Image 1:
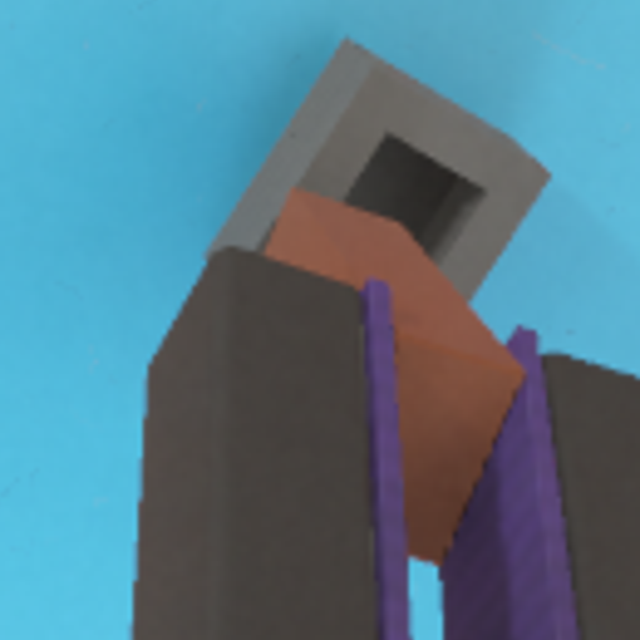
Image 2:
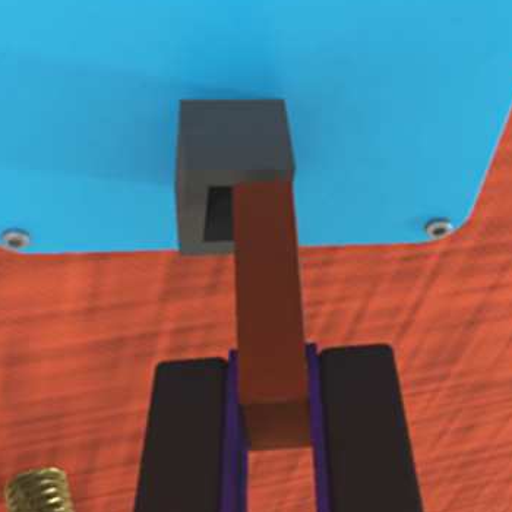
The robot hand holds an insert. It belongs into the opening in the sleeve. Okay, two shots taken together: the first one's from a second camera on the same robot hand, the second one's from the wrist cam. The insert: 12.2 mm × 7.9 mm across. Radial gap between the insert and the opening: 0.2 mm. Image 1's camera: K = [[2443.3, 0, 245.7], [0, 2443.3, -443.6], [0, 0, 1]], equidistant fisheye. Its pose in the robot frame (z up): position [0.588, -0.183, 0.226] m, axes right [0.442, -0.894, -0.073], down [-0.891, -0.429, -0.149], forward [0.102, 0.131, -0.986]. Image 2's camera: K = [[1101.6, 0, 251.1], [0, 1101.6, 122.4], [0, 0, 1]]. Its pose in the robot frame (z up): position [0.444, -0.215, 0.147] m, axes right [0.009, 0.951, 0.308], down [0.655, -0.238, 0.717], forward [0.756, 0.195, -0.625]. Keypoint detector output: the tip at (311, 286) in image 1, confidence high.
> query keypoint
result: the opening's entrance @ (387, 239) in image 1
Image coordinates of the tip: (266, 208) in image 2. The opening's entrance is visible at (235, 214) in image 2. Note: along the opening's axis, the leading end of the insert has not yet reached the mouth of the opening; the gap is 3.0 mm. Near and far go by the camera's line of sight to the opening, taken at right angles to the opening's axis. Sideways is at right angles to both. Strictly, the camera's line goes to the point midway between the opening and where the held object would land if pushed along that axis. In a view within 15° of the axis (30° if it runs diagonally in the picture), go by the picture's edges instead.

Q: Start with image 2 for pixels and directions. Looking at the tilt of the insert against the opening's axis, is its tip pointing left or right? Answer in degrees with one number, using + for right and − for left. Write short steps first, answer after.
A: Tip at (266, 208)
30 mm back along its center line: (277, 412)
If it were straight, that would be at (294, 412)
The difference has a component of 17.2 px left
At about 8.62 px/mm, that's 17.2 / 8.62 = 2.0 mm
Its back end leans asin(2.0 / 30) = 4° that way, so its tip points right
=> 4
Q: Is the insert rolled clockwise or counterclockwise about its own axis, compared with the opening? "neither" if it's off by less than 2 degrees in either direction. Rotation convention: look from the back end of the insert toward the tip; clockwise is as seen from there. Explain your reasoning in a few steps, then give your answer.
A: Across its tip, its midline runs from (237, 210) to (295, 205)
Matched to the opening, that would run from (237, 207) to (295, 209)
So it's rolled about 11° counterclockwise
=> Counterclockwise
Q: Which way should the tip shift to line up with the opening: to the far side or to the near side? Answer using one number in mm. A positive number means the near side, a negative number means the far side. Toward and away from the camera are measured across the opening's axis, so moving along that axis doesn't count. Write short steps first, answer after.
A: Image 2: tip at (266, 208), opening at (235, 214)
Image 1: tip at (311, 286), opening at (387, 239)
Let g be the gap along the axis, d the offset away from image 2's camera, and s the offset to the right in image 2
s ≈ 4.3 mm
In image 2 it looks -0.3 mm out along the axis: 0.79 g + 0.61 d - 0.01 s = -0.3
In image 1 it looks -6.0 mm across the axis (right is positive): 0.83 d - 0.55 s = -6.0
Solving: g = 3.1 mm, d = -4.4 mm
=> -4.4
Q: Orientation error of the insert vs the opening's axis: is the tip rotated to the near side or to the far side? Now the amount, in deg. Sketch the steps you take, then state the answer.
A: If it were straight, the insert would be seen about 53° from end-on
It's seen about 52° from end-on
Its back end leans 53 - 52 = 1° to the near side, so its tip points to the far side
=> 1 degree to the far side
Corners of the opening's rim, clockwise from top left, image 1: (387, 131), (488, 191), (388, 344), (286, 286)
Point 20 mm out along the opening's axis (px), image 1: (442, 317)
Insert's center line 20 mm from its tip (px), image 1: (374, 383)
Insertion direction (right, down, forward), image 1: [-0.11, 0.04, 0.99]
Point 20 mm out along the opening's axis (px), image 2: (249, 338)
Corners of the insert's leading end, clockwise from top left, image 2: (232, 182), (292, 176), (298, 233), (241, 238)
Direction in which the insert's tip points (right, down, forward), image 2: [-0.03, -0.73, 0.68]
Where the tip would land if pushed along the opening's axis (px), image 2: (263, 190)
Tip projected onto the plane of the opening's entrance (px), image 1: (305, 275)
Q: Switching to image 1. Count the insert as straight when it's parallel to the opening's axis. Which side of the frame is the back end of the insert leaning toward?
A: Right
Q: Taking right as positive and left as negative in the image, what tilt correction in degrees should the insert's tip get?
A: 2°
